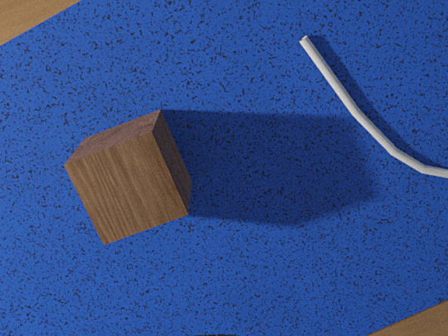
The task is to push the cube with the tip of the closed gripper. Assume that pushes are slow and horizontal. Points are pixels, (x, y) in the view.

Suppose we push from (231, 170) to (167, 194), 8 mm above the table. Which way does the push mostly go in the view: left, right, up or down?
left

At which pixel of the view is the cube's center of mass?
(133, 174)

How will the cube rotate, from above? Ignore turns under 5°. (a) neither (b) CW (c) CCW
b
